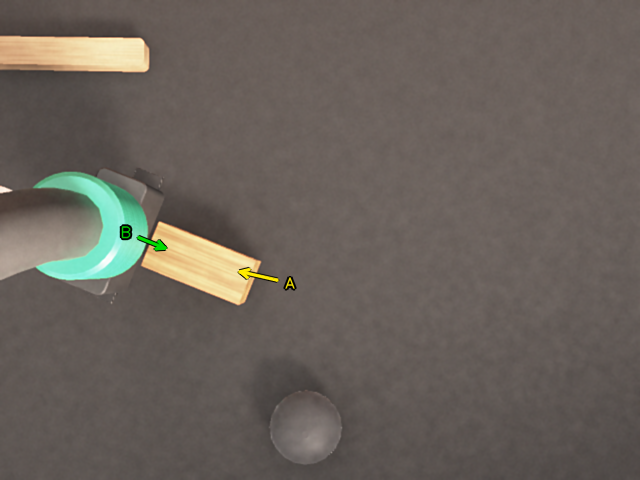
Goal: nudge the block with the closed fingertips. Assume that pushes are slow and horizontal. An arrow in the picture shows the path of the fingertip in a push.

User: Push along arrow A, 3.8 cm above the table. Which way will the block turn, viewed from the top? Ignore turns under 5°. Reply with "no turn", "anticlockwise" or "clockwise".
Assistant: no turn
